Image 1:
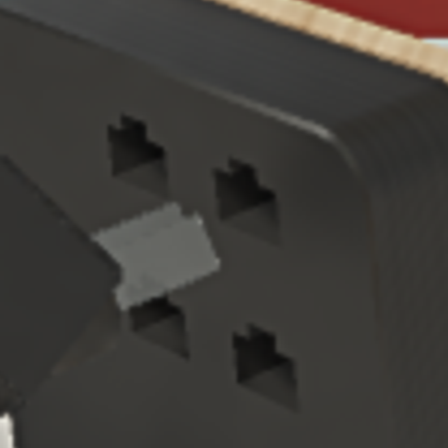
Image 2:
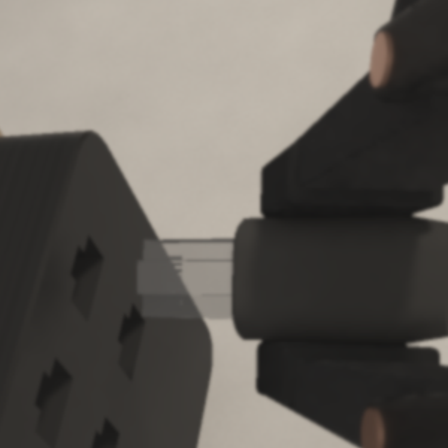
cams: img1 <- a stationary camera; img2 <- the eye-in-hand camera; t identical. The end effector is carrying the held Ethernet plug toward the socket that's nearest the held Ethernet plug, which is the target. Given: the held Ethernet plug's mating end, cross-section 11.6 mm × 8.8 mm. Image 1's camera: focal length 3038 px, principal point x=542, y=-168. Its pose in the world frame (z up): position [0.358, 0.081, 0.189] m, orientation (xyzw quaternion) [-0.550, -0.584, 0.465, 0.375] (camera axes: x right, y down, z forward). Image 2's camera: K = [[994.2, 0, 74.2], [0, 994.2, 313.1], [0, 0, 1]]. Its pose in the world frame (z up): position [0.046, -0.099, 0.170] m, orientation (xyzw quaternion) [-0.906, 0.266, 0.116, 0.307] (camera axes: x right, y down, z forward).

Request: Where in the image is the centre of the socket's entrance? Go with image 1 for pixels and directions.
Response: x=247, y=207
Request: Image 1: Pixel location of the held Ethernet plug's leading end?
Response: x=186, y=251
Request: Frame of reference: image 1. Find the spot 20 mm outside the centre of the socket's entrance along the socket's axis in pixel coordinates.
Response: x=103, y=266
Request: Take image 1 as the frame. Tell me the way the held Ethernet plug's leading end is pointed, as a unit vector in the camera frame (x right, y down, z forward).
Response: [0.73, -0.25, 0.63]
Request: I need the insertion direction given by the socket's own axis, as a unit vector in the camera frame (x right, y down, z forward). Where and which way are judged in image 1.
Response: [0.73, -0.25, 0.63]
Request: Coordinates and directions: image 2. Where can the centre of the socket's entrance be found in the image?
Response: x=88, y=278
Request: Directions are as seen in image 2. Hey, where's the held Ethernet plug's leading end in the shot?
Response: x=149, y=279
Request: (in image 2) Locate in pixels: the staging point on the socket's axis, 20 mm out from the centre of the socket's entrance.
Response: x=210, y=279
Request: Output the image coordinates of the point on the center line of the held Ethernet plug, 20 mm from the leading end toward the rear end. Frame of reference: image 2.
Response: x=278, y=279
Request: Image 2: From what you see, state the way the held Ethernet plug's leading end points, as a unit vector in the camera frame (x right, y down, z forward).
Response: [-0.90, -0.02, 0.44]
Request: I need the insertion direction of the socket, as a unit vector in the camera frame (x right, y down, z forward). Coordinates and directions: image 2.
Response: [-0.90, -0.02, 0.44]
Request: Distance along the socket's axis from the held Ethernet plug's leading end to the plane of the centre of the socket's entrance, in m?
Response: 0.0095 m
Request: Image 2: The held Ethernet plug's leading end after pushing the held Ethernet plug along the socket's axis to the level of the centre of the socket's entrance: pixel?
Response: x=93, y=279
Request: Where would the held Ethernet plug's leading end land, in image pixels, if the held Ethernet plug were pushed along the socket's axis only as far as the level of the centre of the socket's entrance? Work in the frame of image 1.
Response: x=253, y=223
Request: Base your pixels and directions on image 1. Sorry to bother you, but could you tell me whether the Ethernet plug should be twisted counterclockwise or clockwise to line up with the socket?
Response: Clockwise
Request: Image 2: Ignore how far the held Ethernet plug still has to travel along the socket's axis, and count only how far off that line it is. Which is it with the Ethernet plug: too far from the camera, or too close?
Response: Too far from the camera, 2.0 mm.
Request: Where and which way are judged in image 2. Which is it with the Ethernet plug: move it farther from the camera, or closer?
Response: Move it closer to the camera, 2.0 mm.
